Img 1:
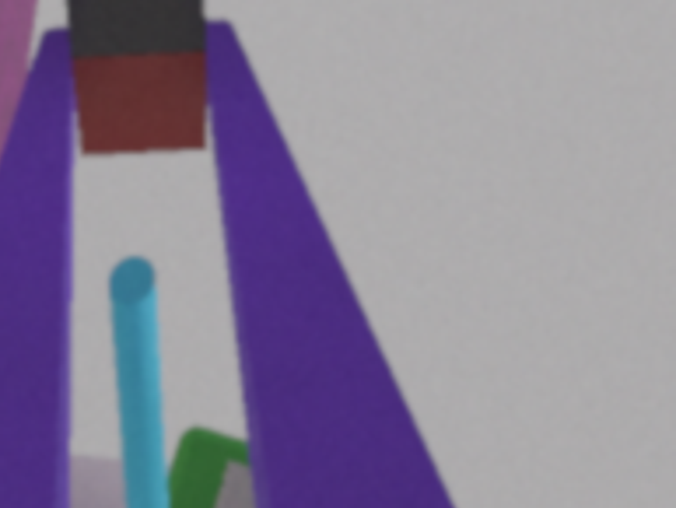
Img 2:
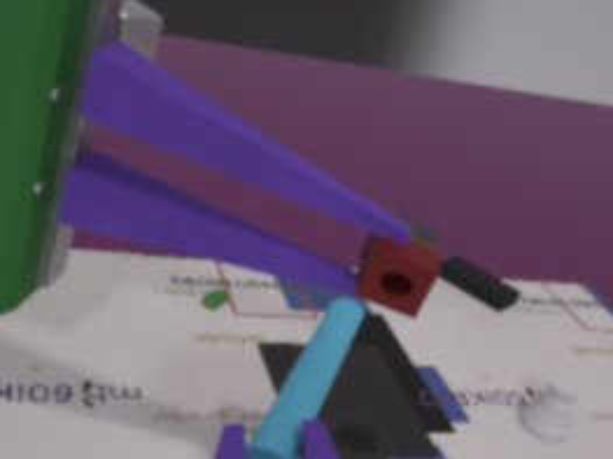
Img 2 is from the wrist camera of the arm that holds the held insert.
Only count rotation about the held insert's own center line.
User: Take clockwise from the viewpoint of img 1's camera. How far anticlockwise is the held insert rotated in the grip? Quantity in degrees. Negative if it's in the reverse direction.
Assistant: 13
